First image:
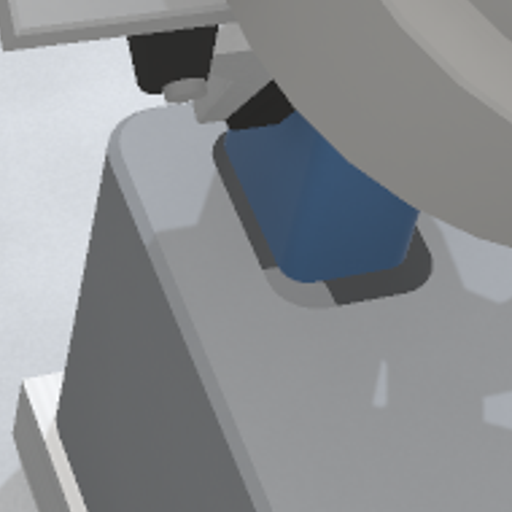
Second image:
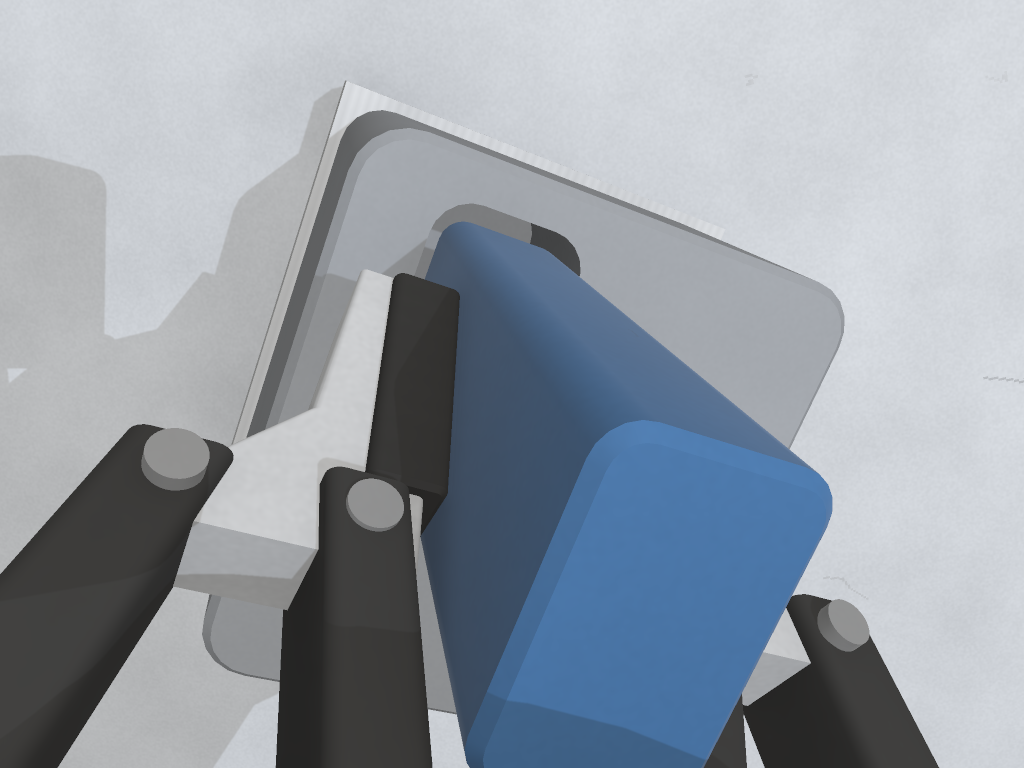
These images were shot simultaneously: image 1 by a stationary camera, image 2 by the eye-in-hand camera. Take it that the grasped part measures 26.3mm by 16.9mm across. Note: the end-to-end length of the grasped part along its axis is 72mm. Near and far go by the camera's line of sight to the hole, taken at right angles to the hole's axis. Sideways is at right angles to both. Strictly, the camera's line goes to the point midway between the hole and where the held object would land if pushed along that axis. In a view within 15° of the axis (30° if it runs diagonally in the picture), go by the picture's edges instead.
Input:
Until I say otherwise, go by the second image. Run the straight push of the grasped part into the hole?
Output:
Yes. It's lined up and straight, so guide it straight in.
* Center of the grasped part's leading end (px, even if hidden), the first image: (313,202)
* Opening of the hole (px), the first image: (322,207)
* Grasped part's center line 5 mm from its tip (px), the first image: (320,175)
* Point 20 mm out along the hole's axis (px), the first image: (352,99)
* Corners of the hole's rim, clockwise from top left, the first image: (199,131), (357,108), (446,285), (283,316)
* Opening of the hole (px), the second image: (480,326)
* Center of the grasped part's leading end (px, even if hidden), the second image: (472,325)
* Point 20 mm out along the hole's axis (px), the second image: (507,371)
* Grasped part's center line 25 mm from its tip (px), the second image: (507,386)
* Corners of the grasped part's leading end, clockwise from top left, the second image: (451,222), (554,259), (491,419), (391,390)
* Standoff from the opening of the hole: 1.3 mm
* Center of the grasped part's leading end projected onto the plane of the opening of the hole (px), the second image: (470,322)
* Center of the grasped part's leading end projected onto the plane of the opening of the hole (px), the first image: (311,209)
